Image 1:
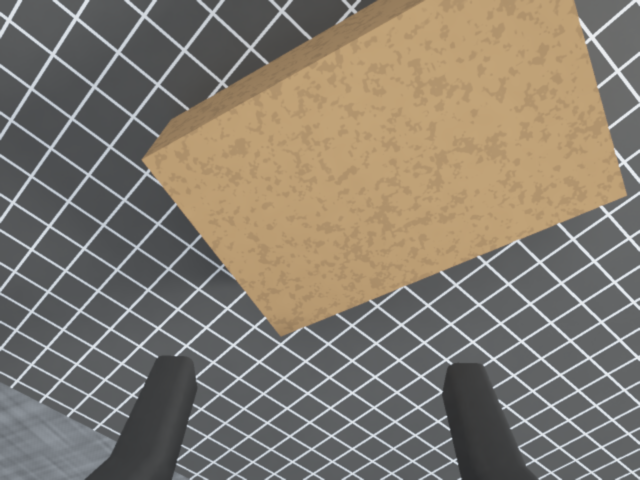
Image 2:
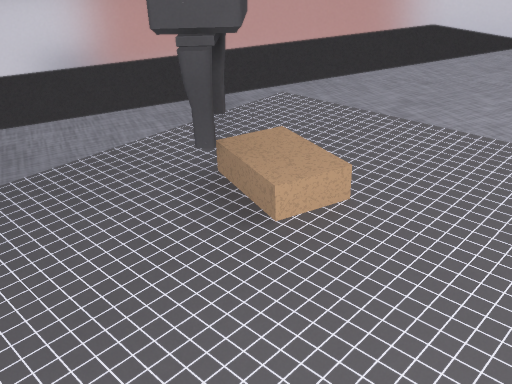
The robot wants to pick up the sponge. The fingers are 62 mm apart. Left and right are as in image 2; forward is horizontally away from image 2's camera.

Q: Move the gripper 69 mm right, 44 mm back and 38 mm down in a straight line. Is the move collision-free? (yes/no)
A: no
